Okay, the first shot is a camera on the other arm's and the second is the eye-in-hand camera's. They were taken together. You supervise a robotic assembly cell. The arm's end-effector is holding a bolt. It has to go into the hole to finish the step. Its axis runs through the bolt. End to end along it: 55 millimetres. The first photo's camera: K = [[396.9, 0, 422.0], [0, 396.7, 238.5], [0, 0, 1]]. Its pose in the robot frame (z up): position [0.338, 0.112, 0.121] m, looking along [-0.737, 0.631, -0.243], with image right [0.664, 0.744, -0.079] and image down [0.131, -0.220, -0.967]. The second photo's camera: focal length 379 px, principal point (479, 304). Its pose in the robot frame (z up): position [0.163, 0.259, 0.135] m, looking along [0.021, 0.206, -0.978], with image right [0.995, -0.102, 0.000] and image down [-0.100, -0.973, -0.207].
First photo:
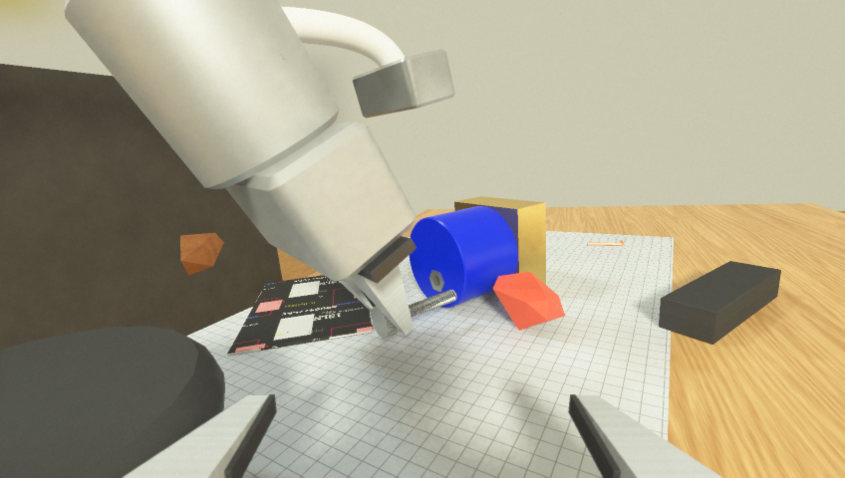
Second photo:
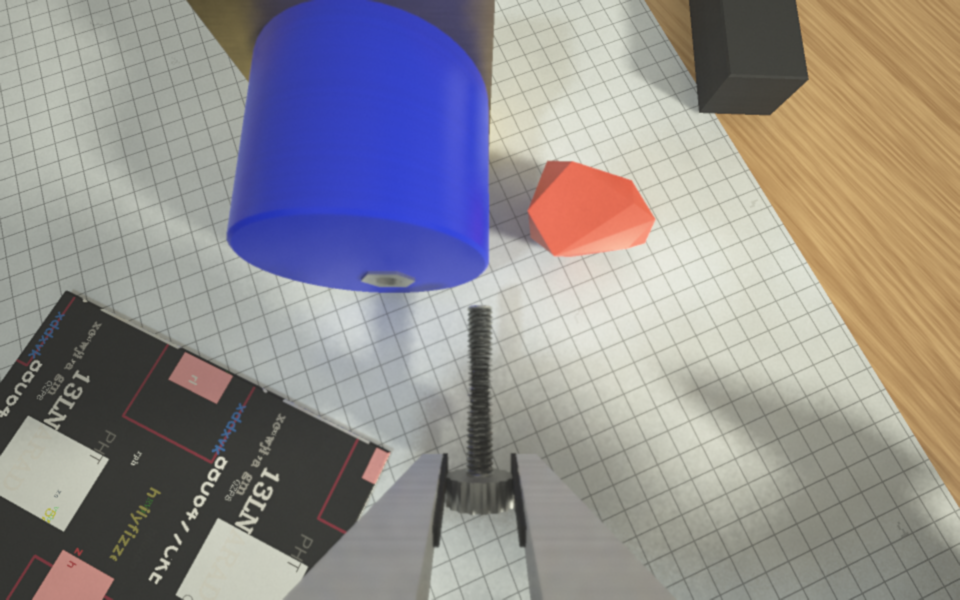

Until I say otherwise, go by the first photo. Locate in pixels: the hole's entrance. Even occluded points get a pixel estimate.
(436, 281)
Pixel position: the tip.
(453, 295)
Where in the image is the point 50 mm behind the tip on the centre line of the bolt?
(387, 319)
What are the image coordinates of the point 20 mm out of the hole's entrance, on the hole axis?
(413, 288)
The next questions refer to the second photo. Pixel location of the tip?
(480, 307)
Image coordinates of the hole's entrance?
(387, 281)
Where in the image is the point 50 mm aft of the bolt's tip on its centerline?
(479, 482)
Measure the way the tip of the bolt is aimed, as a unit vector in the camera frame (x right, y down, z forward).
[0.00, -0.98, 0.21]
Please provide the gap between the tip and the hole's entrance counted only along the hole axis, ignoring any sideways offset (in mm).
8 mm
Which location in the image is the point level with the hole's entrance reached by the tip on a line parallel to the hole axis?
(480, 281)
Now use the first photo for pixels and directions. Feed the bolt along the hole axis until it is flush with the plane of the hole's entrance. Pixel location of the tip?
(462, 291)
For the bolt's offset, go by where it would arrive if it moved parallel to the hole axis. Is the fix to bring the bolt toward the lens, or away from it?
Away from the lens, 26 mm.
